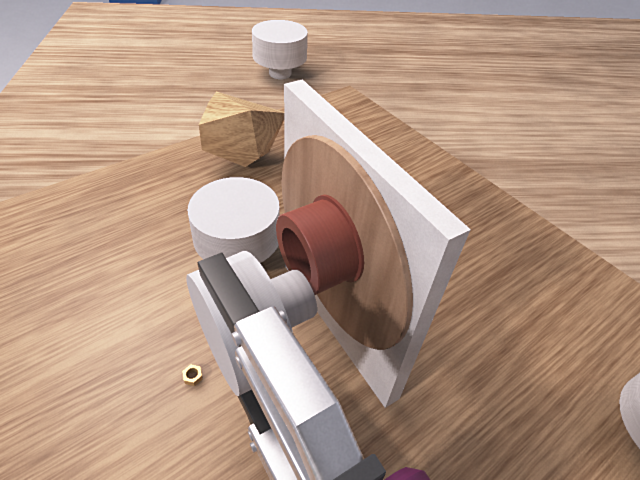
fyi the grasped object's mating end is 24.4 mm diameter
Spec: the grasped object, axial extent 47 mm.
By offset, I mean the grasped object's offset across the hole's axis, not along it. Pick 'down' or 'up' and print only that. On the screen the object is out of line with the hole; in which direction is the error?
down

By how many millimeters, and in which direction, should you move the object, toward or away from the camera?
9 mm toward the camera

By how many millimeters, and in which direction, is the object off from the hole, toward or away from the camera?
9 mm away from the camera

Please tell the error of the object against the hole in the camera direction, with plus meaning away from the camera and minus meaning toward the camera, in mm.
+9 mm
